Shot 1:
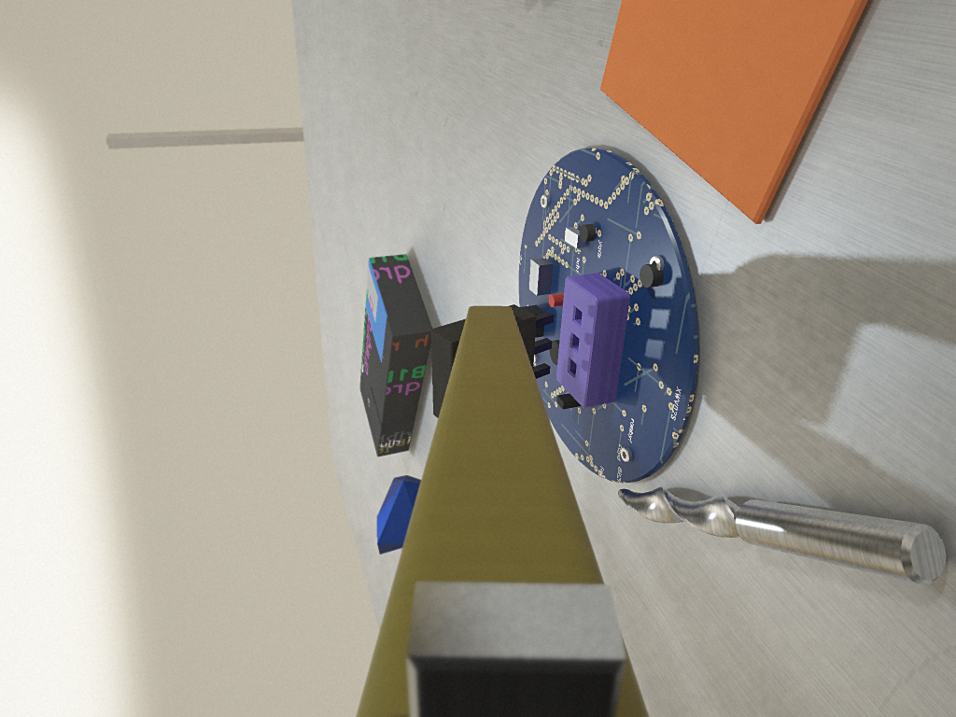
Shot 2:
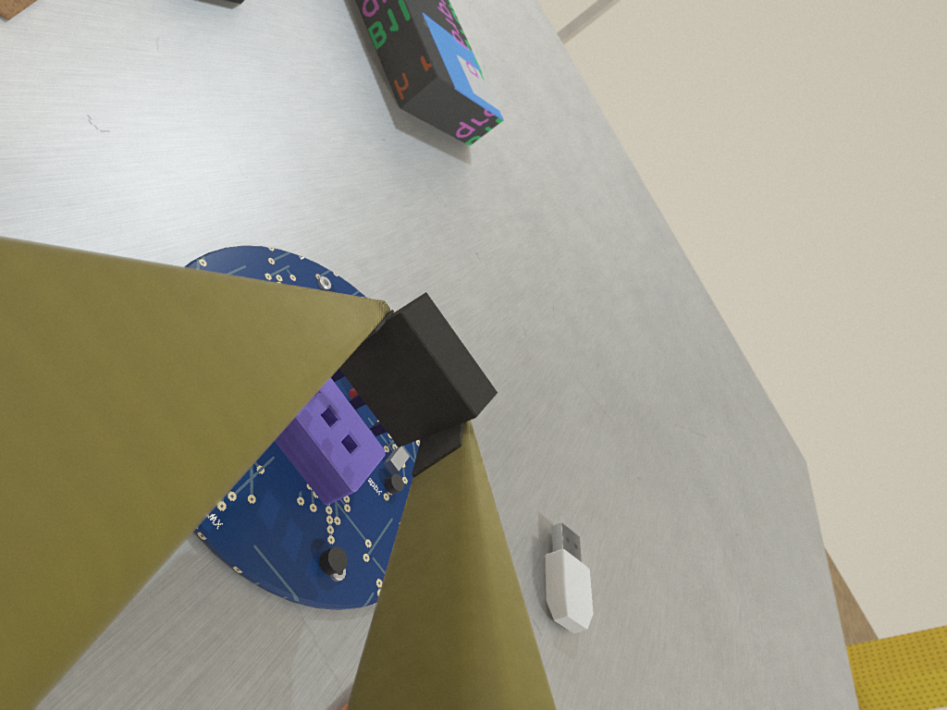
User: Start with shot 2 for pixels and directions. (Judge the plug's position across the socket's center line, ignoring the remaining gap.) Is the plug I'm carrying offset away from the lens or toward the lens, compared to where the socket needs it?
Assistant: It's offset away from the lens.
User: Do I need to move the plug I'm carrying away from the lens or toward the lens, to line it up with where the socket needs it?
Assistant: I need to move it toward the lens.
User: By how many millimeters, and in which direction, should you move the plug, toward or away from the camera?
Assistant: 2 mm toward the camera
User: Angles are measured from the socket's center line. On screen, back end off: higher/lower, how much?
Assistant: Lower, 2°
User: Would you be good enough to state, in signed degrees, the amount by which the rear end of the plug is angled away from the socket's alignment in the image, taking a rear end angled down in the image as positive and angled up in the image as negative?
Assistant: +2°
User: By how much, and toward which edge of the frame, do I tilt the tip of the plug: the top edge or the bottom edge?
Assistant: 2° toward the bottom edge
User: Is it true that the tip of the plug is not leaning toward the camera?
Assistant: Yes
